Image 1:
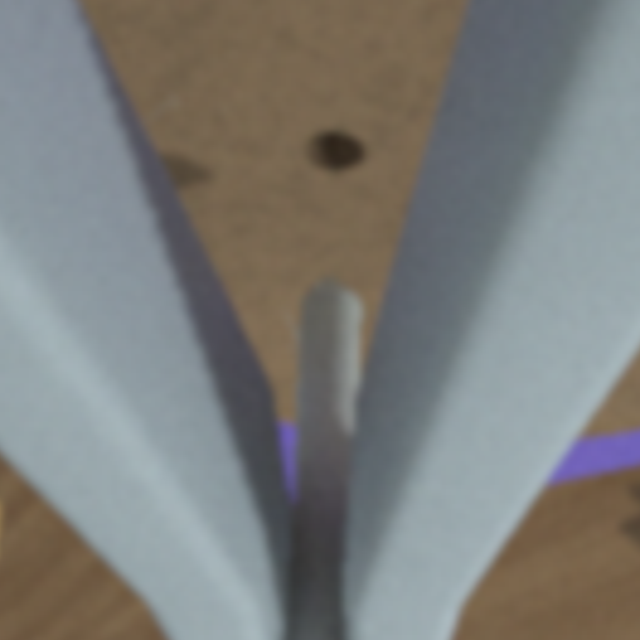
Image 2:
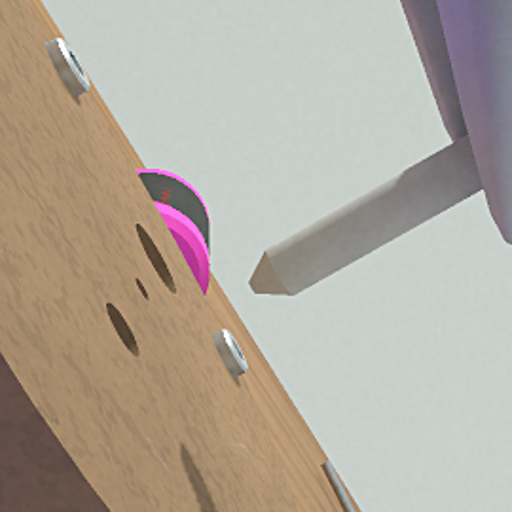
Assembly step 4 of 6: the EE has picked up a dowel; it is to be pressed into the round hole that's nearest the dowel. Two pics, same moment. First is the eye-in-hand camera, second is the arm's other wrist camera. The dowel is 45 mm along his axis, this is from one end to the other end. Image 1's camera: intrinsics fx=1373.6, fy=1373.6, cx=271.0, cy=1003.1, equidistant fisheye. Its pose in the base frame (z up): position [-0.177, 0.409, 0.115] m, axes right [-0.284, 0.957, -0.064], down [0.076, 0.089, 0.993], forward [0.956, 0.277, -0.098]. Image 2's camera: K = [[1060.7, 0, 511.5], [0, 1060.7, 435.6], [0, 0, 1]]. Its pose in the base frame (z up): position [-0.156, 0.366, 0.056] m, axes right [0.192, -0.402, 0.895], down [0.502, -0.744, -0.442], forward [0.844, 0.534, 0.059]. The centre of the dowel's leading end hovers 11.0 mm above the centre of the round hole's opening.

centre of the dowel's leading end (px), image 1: (330, 279)
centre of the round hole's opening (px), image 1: (333, 151)
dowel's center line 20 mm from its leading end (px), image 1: (325, 479)
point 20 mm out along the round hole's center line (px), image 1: (322, 344)
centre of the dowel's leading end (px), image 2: (252, 287)
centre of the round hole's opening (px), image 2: (123, 329)
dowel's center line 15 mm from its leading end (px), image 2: (398, 205)
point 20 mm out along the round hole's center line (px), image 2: (335, 228)
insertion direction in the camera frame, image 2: [-0.90, 0.44, -0.06]
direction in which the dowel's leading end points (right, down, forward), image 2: [-0.87, 0.49, 0.03]
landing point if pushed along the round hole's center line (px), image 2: (139, 341)
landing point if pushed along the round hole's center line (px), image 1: (336, 179)

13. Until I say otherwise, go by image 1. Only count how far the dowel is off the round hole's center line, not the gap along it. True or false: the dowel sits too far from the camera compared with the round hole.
True

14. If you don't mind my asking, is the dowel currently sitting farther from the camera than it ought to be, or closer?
farther

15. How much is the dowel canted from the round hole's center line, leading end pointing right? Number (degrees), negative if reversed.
-1

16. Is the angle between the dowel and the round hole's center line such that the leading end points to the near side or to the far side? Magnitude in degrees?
5 degrees to the far side

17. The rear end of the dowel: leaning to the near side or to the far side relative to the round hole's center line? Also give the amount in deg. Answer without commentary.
5 degrees to the near side
